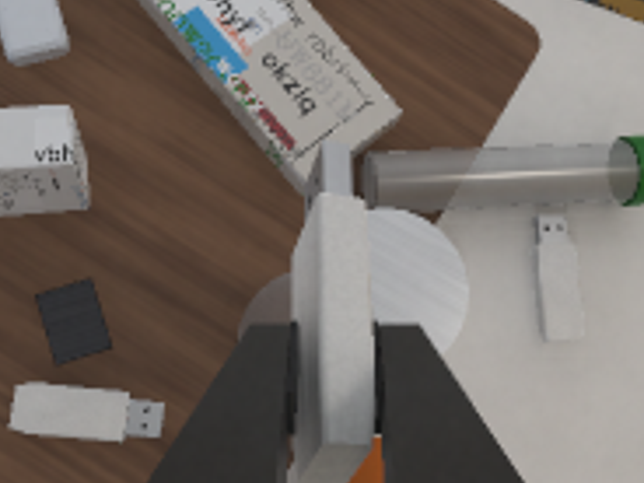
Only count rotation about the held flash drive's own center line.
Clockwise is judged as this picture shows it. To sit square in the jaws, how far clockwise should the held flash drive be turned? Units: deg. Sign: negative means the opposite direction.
-15
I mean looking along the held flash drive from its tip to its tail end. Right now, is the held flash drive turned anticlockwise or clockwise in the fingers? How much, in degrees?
anticlockwise, 15 deg
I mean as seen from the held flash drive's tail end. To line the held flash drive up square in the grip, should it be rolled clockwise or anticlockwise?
anticlockwise
